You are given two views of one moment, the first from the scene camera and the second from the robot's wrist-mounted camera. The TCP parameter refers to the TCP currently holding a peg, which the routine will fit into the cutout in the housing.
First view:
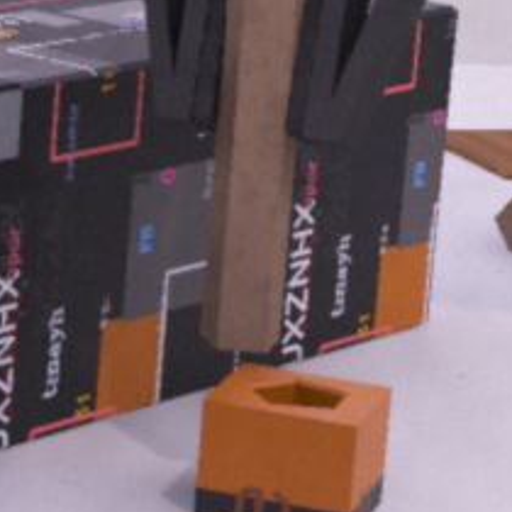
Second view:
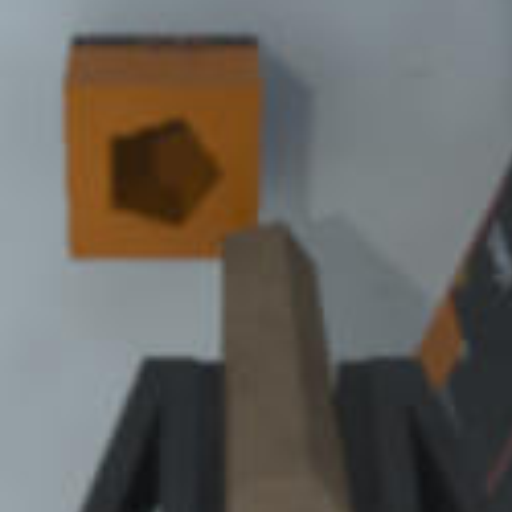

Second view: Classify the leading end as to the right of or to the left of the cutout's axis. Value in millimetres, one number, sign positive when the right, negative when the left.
7.9
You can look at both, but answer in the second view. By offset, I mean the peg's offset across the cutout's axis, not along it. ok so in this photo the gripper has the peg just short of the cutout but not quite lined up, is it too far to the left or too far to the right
too far to the right
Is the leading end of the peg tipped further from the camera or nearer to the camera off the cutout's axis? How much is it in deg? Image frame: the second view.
1° further
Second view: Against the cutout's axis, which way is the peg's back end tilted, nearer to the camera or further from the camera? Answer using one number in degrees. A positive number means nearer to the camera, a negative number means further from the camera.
1
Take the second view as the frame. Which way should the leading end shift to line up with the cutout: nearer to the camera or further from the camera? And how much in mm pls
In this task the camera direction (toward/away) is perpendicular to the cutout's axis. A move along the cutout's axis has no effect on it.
7.0 mm nearer
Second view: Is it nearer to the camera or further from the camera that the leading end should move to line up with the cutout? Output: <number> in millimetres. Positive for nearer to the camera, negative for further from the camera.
7.0
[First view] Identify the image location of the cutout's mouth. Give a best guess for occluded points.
[298, 393]
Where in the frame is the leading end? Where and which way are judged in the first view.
[239, 340]
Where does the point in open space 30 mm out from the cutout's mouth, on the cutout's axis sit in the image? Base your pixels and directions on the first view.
[325, 101]
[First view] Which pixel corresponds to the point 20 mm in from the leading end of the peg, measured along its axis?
[255, 152]
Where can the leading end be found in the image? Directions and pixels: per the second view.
[263, 265]
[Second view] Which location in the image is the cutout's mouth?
[162, 175]
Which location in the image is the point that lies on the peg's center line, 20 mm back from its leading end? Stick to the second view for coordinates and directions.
[273, 383]
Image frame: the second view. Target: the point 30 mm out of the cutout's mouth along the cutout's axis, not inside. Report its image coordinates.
[156, 356]
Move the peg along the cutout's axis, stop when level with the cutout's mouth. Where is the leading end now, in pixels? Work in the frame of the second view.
[262, 252]
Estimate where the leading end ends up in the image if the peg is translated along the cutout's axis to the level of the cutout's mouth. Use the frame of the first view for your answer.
[237, 363]
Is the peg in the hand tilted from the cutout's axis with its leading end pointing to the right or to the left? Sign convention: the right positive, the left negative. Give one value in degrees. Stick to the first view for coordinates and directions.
0
